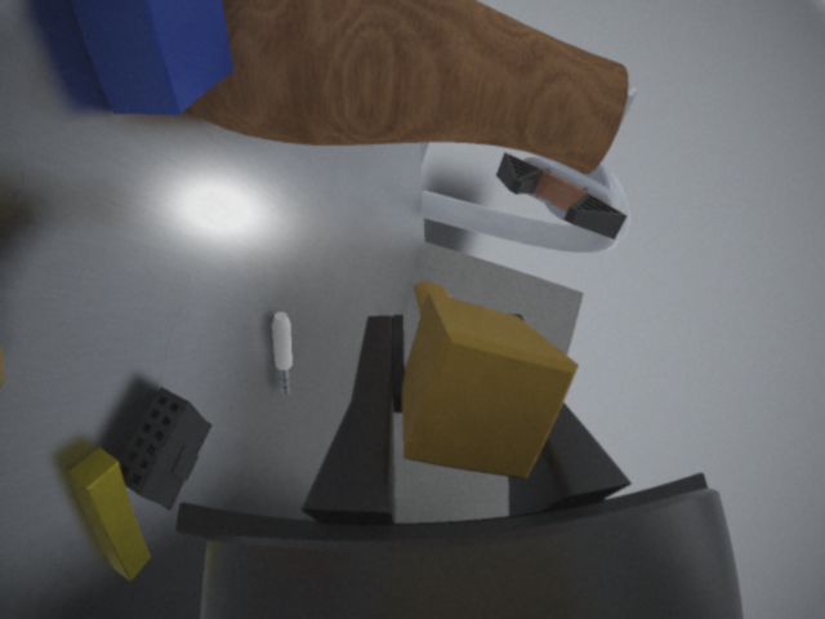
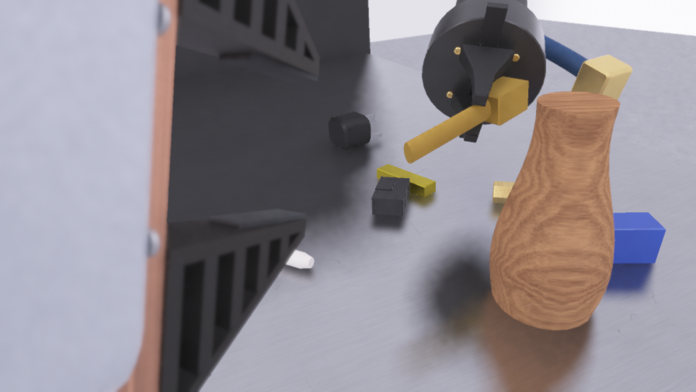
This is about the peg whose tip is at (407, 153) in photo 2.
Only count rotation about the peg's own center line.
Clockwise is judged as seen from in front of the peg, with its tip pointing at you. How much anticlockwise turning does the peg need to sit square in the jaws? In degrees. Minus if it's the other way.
-16.0
